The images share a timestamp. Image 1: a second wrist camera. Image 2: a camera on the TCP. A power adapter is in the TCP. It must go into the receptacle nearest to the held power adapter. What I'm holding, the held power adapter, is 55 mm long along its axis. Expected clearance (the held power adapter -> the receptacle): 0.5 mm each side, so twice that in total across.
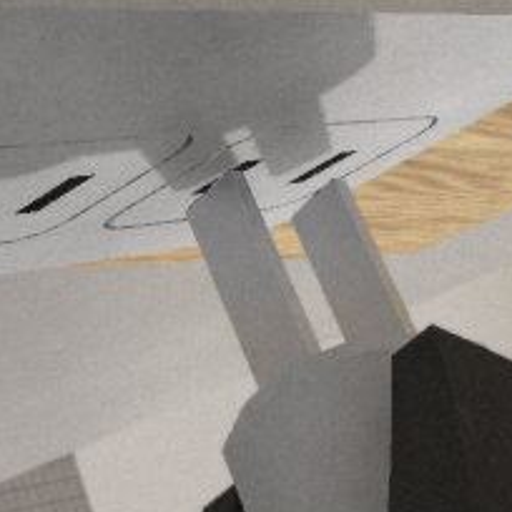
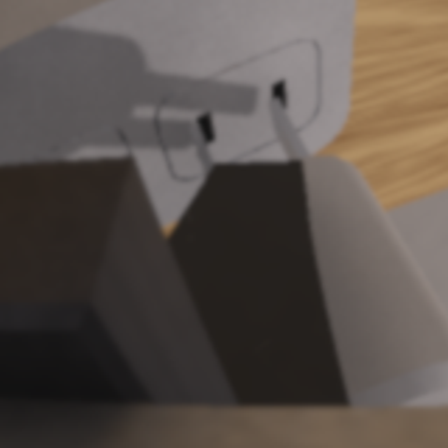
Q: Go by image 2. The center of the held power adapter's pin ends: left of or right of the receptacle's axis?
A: left
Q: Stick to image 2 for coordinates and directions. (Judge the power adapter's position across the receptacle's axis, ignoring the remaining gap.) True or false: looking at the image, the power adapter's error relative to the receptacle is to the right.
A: False
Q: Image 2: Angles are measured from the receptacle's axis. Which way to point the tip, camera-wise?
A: Toward the camera.
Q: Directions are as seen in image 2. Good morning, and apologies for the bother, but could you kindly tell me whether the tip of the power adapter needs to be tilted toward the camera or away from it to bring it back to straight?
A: Toward
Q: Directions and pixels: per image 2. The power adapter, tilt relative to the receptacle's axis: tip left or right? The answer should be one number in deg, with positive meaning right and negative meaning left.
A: +5
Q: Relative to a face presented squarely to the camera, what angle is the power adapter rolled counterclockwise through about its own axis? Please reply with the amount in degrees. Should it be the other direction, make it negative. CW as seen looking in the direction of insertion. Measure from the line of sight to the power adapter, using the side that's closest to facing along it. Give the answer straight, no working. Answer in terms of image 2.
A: -9
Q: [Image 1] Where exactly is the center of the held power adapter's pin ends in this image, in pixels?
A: (265, 192)
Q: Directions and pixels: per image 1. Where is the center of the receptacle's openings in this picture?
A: (276, 172)
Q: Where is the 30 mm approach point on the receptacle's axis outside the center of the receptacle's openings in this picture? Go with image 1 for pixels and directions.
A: (397, 500)
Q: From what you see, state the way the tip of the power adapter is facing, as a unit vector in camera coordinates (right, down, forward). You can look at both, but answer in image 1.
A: [-0.41, -0.80, 0.44]
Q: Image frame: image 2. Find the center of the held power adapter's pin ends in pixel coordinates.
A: (236, 126)
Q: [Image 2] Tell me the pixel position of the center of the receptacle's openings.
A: (243, 112)
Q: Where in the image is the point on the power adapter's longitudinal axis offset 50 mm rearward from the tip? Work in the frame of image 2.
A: (367, 400)
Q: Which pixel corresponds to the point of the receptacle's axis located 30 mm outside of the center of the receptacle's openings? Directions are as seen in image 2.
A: (341, 262)
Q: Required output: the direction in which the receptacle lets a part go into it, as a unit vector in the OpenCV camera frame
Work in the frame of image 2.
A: [-0.54, -0.76, 0.35]
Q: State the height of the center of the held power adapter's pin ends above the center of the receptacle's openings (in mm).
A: 1.7 mm
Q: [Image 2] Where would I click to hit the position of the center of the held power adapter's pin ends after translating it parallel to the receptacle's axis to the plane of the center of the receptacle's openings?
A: (231, 118)
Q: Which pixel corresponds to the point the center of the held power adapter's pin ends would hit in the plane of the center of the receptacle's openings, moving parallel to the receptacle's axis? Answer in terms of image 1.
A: (259, 174)
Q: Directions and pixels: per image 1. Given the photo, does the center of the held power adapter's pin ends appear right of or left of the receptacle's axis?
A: left
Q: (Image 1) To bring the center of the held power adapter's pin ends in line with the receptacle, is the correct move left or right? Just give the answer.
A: right
